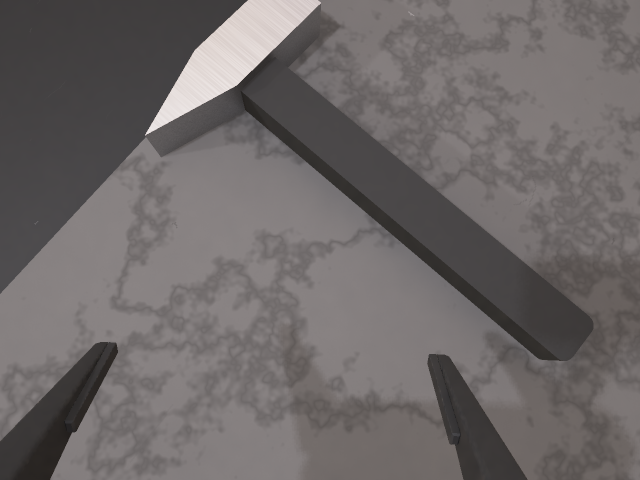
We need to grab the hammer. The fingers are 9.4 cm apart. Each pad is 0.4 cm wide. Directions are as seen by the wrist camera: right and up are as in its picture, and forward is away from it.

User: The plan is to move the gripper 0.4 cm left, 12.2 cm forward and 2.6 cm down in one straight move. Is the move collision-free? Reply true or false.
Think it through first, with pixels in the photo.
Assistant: Path of the gripper's tip: (273, 352) to (286, 351)
Height above the table: 12.0 cm to -0.5 cm
After 11.9 cm, a finger hits the table at (197, 350).
Answer: false

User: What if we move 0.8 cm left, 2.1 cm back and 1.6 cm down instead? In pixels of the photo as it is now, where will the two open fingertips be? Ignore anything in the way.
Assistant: (54, 424) and (414, 435)

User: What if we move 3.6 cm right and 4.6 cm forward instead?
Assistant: (257, 322) and (494, 331)

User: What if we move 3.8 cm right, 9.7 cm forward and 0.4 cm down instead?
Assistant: (272, 312) and (462, 319)

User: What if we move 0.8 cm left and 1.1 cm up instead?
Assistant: (92, 311) and (402, 323)

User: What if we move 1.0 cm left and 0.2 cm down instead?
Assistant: (84, 353) and (395, 364)
